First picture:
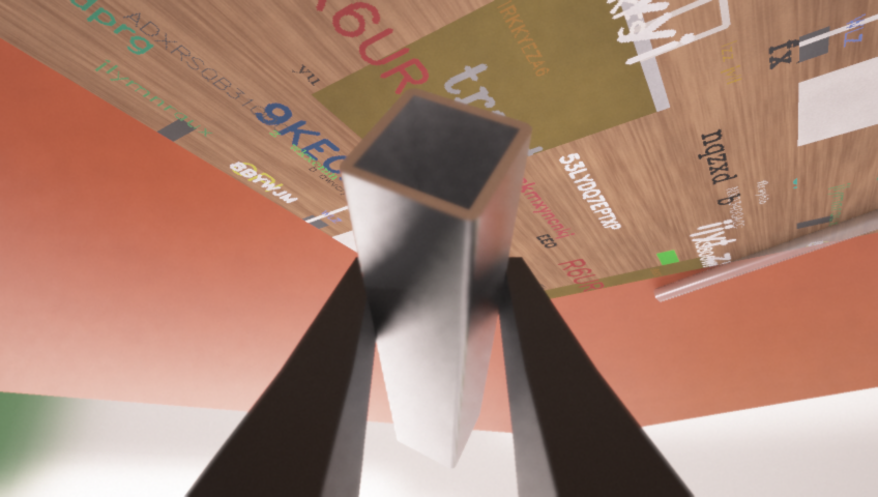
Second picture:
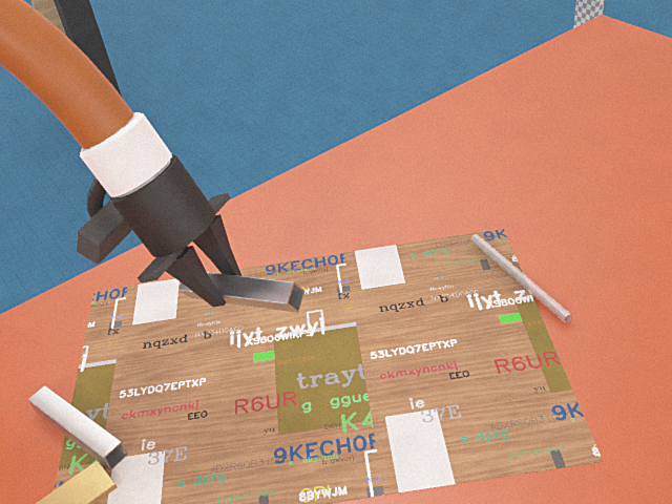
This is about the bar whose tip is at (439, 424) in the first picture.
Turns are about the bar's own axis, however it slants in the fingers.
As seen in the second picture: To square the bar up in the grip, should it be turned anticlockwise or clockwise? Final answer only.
Clockwise
